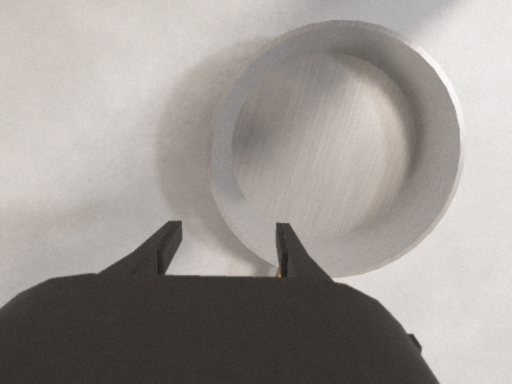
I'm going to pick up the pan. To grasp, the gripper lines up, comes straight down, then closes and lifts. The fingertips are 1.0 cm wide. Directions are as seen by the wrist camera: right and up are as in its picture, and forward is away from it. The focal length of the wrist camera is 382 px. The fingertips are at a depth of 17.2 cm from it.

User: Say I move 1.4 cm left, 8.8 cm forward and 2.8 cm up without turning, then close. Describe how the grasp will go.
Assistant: It swings in the fingers, since they grip too far from its center of mass.
